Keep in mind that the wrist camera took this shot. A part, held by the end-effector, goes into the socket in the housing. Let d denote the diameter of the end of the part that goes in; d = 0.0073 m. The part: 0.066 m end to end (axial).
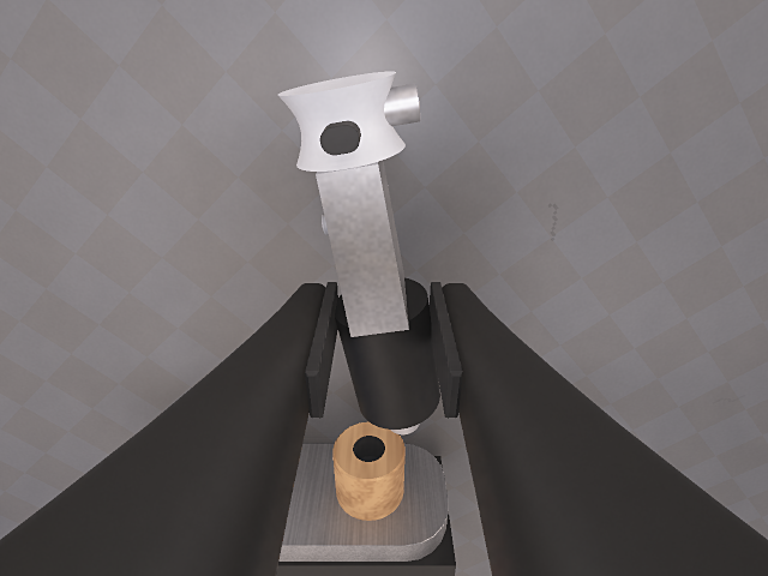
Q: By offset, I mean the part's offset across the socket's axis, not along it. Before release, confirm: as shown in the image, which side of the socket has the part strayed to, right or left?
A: Right
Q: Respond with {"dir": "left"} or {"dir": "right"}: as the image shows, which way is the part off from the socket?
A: {"dir": "right"}
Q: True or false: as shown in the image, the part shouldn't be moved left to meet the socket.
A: False
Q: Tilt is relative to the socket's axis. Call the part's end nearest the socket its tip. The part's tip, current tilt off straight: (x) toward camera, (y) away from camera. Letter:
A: y
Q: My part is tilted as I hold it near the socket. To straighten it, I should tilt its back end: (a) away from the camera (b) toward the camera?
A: a
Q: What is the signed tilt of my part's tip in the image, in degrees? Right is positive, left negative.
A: 9.2°
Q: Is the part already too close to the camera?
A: Yes
